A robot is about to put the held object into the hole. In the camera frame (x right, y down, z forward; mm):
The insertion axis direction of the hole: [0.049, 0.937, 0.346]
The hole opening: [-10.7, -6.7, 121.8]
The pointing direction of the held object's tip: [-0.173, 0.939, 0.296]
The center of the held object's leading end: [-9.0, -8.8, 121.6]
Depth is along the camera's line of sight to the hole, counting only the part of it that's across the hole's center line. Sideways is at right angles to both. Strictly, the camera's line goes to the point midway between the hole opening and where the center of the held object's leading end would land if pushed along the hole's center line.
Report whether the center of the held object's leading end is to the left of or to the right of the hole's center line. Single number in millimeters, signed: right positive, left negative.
1.9
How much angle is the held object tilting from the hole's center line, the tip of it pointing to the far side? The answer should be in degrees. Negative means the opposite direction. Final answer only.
-1
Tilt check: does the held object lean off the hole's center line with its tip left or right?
Left
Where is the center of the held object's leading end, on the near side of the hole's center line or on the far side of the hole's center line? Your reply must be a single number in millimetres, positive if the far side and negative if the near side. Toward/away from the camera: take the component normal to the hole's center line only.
0.4
